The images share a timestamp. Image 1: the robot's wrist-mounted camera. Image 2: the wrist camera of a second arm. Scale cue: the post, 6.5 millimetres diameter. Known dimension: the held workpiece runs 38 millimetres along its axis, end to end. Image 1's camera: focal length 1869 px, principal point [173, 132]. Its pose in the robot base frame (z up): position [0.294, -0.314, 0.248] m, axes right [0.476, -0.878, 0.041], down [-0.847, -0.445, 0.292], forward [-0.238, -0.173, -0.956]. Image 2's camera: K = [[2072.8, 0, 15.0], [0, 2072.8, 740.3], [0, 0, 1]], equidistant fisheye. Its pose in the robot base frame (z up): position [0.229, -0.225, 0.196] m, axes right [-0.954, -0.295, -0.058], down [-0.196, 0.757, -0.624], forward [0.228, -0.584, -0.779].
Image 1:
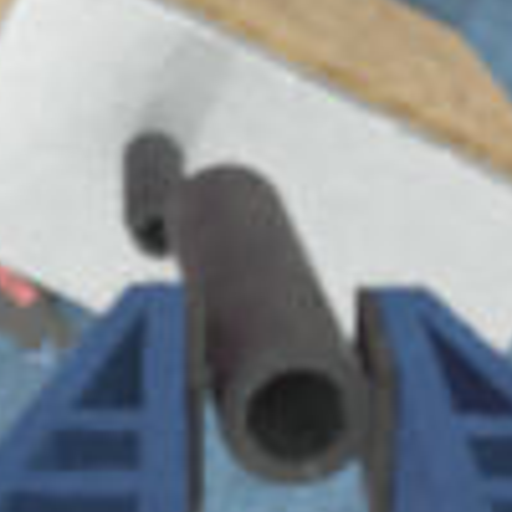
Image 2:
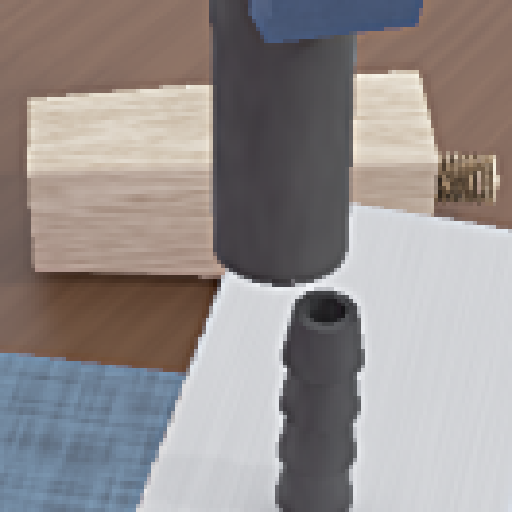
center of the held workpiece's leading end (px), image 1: [225, 218]
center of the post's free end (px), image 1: [159, 233]
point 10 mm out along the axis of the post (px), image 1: [163, 276]
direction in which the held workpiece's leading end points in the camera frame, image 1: [-0.10, -0.29, 0.95]
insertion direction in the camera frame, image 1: [-0.04, -0.29, 0.96]
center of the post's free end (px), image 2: [325, 309]
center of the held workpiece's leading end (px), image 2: [280, 249]
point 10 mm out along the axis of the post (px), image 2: [331, 203]
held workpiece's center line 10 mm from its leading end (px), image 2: [282, 138]
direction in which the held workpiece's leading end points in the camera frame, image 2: [0.06, 0.67, 0.74]
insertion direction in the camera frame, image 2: [0.06, 0.62, 0.78]
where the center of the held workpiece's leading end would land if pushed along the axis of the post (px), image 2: [279, 269]
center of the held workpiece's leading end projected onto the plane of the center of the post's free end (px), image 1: [224, 211]

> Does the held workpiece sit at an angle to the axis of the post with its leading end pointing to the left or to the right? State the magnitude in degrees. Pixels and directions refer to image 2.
right, 0.8°

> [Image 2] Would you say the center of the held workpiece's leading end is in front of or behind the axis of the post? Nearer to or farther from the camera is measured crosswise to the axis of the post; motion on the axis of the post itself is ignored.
behind

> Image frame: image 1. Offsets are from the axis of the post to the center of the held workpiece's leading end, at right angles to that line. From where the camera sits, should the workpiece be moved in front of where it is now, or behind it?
behind

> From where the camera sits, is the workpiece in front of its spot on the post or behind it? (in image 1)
in front

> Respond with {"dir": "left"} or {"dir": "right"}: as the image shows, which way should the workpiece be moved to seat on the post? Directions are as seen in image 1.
{"dir": "left"}

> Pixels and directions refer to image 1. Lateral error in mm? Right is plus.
6 mm
